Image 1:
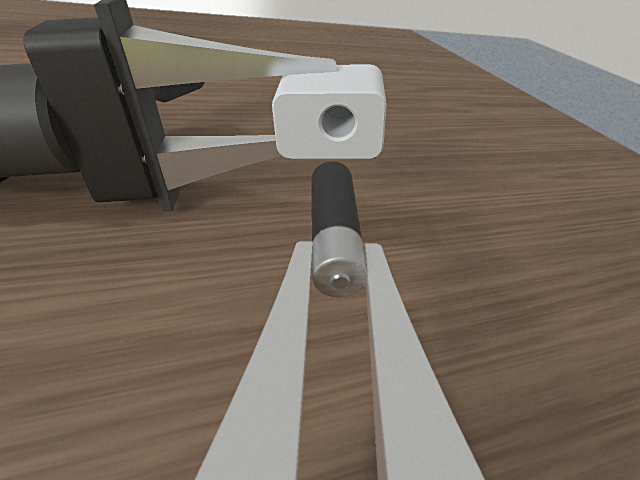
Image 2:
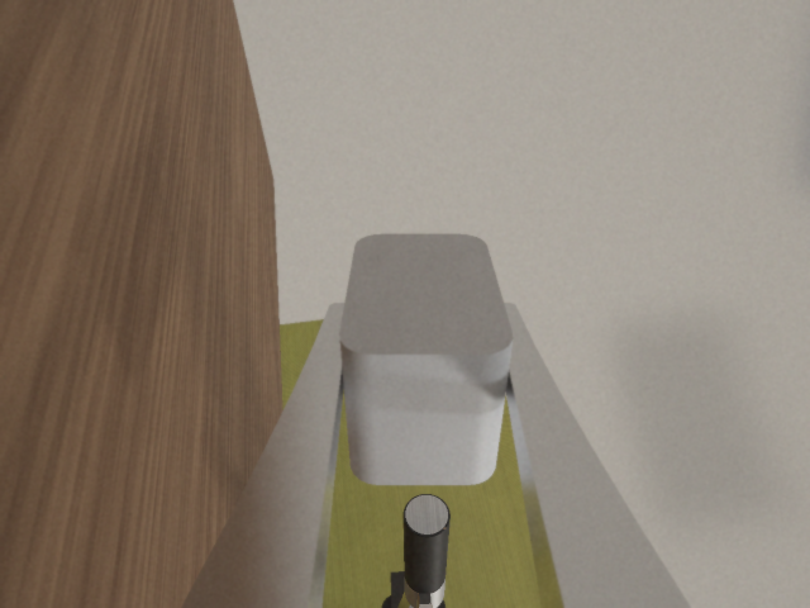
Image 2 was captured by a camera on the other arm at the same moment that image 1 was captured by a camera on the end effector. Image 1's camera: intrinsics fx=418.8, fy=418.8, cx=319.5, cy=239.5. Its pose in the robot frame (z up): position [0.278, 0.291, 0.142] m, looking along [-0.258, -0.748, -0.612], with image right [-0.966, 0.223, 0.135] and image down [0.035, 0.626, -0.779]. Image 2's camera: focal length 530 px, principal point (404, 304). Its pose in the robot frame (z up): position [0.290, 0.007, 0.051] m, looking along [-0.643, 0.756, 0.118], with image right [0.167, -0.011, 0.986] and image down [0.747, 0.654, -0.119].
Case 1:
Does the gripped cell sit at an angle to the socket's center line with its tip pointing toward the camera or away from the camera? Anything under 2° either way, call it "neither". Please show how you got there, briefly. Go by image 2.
Tip at (426, 514)
50 mm back along its center line: (424, 590)
If it were straight, that would be at (423, 603)
The difference has a component of 12.3 px away from the camera
At about 2.82 px/mm, that's 12.3 / 2.82 = 4.4 mm
Its back end leans asin(4.4 / 50) = 5° that way, so its tip points toward the camera
Answer: toward
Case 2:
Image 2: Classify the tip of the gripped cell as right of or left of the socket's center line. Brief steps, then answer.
Tip at (426, 514), socket at (428, 394)
Gap along the axis ≈ 47.4 mm
Pushed straight in, it lands at (430, 396)
Its miss has a component of 2.9 px right
Scale that way ≈ 3.93 px/mm
Offset = 2.9 / 3.93 = 0.7 mm
Answer: right
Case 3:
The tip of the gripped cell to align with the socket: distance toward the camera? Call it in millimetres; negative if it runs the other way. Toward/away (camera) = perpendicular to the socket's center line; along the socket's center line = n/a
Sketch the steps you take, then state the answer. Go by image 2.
Image 2: tip at (426, 514), socket at (428, 394)
Image 1: tip at (331, 179), socket at (338, 123)
Let g be the gap along the axis, d the offset away from image 2's camera, and s the offset to the right in image 2
s ≈ 0.7 mm
In image 2 it looks 35.6 mm out along the axis: 0.74 g - 0.67 d = 35.6
In image 1 it looks -0.9 mm across the axis (right is positive): 0.99 d - 0.13 s = -0.9
Solving: g = 47.4 mm, d = -0.8 mm
Answer: -0.8
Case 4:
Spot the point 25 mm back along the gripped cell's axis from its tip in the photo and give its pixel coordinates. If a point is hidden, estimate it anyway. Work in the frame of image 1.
(335, 221)
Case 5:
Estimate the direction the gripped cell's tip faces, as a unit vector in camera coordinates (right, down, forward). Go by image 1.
[-0.02, -0.63, 0.78]
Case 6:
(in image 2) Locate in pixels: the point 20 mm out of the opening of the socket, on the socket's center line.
(426, 448)
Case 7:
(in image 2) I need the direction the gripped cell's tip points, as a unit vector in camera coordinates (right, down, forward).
[-0.01, -0.79, -0.61]
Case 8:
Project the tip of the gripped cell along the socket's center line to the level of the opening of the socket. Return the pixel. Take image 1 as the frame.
(336, 121)
